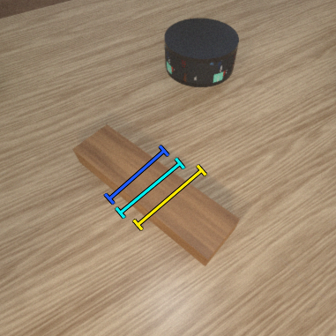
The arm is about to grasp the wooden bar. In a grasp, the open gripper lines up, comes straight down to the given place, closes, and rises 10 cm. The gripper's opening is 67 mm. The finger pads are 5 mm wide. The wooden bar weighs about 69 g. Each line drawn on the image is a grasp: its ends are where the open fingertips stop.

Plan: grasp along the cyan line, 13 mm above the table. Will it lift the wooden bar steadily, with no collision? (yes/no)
yes
